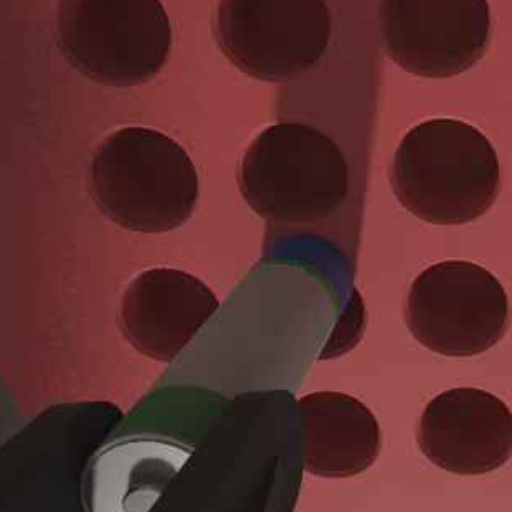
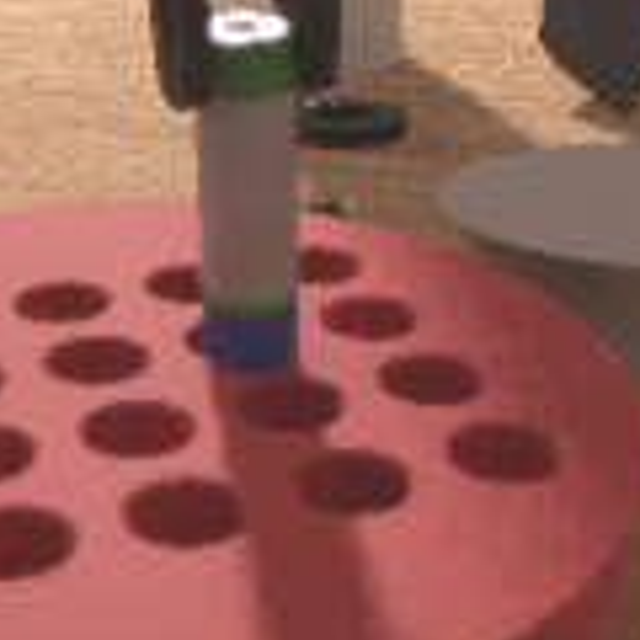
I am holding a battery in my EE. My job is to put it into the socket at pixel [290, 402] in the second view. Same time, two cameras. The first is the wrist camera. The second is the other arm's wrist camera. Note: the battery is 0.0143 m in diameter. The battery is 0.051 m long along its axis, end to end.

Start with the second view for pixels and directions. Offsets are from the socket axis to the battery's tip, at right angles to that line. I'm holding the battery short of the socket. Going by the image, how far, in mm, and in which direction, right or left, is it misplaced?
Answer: 5.8 mm, left
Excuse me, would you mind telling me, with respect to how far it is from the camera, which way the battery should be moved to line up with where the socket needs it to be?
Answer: Nearer the camera
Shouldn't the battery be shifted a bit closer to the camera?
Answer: Yes
